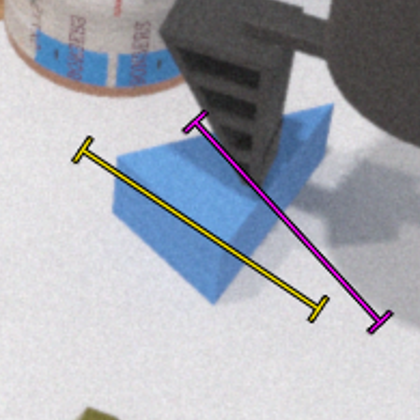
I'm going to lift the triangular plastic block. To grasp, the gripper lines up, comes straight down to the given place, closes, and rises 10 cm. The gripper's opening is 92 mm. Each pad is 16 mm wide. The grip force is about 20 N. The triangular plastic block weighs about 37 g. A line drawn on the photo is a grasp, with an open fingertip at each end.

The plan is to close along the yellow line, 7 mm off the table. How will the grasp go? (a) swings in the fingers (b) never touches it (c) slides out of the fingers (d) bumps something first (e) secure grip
e
